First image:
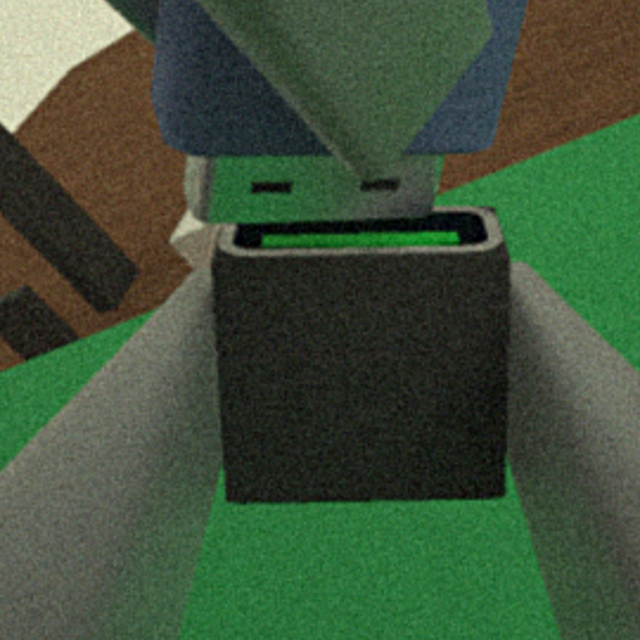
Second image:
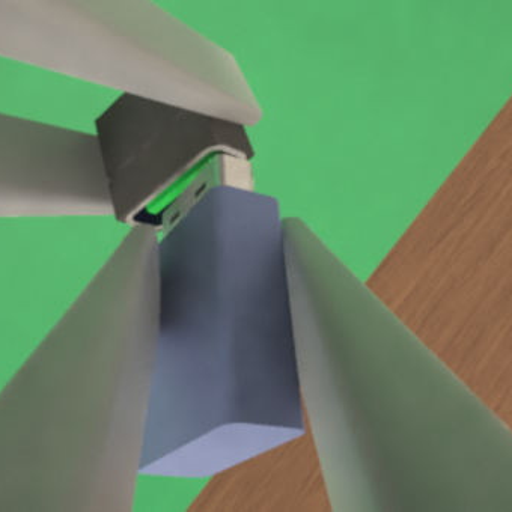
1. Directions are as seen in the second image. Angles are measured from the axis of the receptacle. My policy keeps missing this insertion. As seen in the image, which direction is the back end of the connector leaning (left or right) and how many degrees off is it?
Left, 13.5 degrees
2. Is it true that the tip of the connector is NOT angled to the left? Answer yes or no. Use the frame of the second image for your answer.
yes
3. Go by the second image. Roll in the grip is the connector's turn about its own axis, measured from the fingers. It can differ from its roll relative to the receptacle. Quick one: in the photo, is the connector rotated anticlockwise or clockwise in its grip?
It's rotated clockwise in its grip.
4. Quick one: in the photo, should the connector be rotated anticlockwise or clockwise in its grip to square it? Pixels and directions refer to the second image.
It should be rotated anticlockwise in its grip.
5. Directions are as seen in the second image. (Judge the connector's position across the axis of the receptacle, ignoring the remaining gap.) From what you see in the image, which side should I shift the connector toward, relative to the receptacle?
The left
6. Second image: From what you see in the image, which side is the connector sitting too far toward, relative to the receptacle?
The right
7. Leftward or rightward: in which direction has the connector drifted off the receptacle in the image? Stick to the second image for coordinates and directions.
Rightward
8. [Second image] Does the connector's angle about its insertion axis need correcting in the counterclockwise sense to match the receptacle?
No.
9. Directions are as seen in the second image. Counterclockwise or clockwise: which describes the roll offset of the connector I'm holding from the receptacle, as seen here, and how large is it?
Counterclockwise, 17.8°.
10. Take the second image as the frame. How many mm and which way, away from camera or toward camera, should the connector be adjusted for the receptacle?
2.8 mm away from the camera.
